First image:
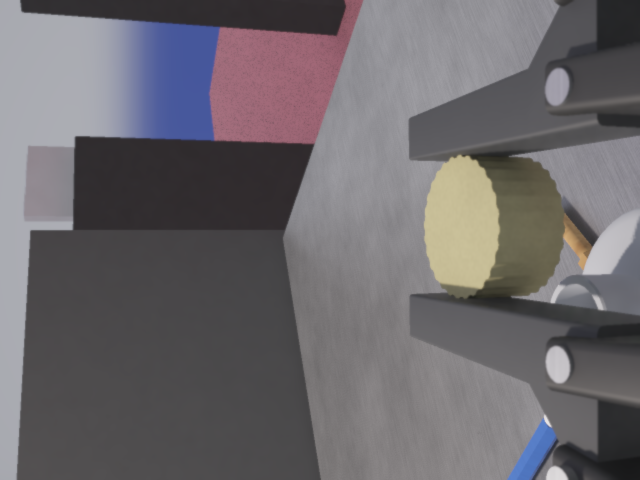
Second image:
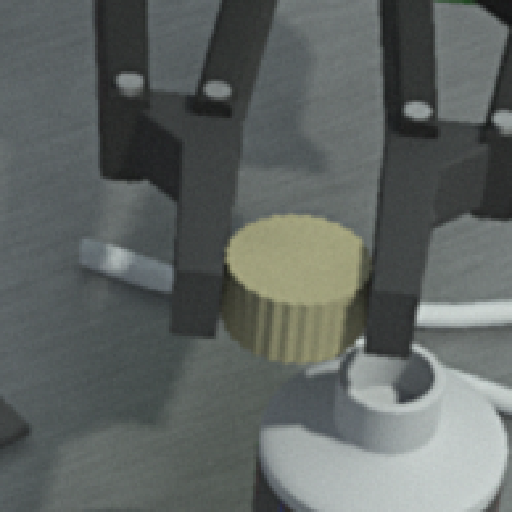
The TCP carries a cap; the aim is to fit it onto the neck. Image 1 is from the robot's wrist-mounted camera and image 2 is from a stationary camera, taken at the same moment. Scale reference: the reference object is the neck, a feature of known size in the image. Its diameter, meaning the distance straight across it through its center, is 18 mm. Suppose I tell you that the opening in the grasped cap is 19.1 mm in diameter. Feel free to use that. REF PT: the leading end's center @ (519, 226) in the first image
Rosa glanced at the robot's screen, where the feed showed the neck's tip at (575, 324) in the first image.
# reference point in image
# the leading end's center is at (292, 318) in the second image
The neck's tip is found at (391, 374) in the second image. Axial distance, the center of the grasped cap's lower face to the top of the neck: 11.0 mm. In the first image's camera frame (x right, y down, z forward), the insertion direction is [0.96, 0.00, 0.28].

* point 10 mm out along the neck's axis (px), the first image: (526, 326)
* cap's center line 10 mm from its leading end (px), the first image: (470, 227)
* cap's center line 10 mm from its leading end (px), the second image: (298, 270)
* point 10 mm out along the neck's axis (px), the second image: (397, 331)
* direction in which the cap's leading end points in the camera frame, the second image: [-0.05, 0.69, 0.72]
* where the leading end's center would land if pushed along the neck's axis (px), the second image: (288, 365)
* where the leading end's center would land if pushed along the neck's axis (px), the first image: (574, 226)
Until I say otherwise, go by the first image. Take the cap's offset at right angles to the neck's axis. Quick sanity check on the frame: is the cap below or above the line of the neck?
Above
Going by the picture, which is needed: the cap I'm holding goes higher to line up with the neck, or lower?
lower
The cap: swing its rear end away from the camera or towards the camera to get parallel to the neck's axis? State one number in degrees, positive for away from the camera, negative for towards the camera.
4.5
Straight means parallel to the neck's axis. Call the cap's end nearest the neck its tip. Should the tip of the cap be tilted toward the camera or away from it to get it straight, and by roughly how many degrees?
Toward the camera, 4.5°
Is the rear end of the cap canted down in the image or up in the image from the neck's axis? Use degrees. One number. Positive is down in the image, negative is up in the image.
0.8
